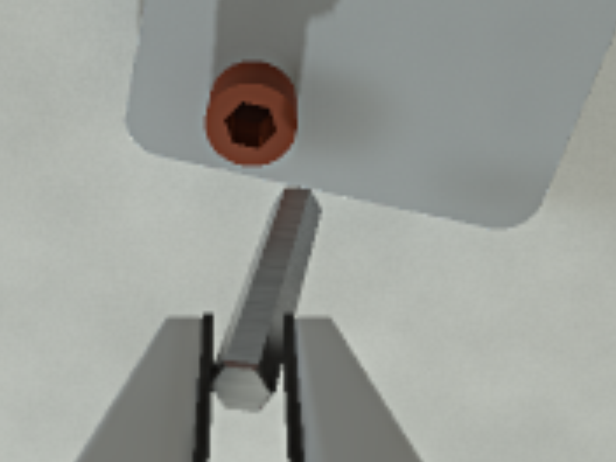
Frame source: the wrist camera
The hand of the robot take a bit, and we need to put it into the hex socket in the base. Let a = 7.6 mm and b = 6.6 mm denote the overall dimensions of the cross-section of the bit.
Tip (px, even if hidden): (297, 205)
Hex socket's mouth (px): (250, 125)
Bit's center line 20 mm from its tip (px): (275, 277)
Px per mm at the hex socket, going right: 6.4
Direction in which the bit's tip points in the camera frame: [0.20, -0.35, 0.91]
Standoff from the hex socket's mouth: 6.9 mm
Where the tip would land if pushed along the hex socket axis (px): (297, 183)
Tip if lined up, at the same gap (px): (248, 146)

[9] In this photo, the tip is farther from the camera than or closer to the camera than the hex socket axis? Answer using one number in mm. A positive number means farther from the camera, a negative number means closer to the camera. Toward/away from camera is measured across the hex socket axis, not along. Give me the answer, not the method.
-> 10.0

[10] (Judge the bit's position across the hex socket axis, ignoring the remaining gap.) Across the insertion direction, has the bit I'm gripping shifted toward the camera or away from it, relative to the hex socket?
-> It has shifted away from the camera.

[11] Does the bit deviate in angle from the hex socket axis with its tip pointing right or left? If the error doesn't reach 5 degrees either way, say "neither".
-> Right

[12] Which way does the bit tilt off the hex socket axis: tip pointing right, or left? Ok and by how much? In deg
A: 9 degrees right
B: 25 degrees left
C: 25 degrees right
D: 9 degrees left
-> A

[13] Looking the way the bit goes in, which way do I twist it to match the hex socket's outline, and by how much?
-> Clockwise, 13°

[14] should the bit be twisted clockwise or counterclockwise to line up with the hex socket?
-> clockwise

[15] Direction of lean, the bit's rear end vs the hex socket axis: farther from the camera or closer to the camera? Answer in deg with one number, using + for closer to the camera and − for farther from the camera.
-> 2
